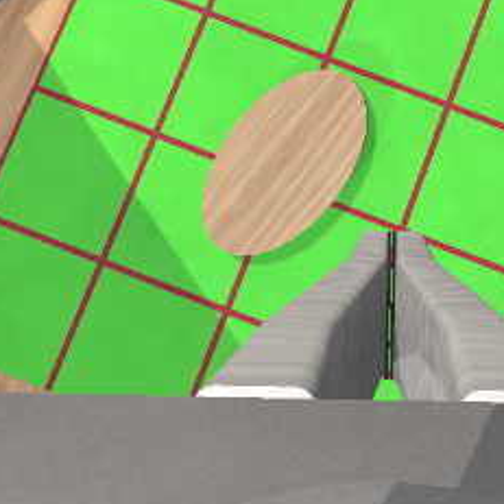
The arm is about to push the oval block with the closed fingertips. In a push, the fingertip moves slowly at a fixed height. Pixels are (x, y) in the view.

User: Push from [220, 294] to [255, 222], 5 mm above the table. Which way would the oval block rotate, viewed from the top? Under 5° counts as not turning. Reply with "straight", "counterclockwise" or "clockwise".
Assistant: straight
